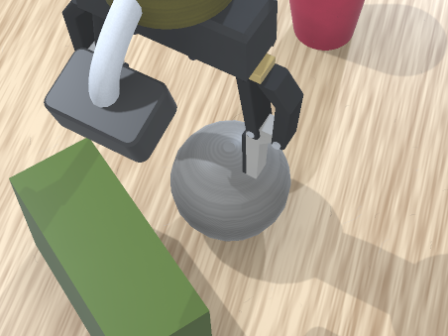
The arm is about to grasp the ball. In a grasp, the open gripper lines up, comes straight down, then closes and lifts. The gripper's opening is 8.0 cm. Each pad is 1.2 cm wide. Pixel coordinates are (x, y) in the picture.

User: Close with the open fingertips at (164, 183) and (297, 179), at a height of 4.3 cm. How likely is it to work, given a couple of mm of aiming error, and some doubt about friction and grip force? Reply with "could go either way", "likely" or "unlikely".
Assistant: likely
